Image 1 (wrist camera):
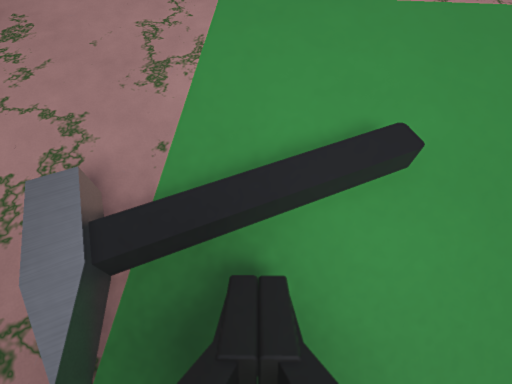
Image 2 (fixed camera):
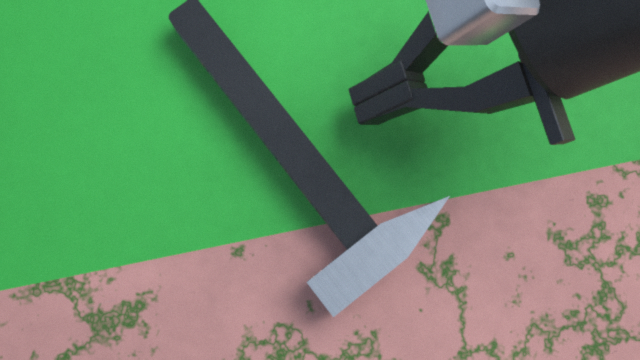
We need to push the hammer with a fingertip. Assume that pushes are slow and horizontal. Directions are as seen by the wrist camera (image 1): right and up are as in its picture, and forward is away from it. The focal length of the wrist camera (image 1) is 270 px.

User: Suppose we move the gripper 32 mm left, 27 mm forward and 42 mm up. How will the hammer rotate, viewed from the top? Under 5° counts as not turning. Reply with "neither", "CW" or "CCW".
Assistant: CCW
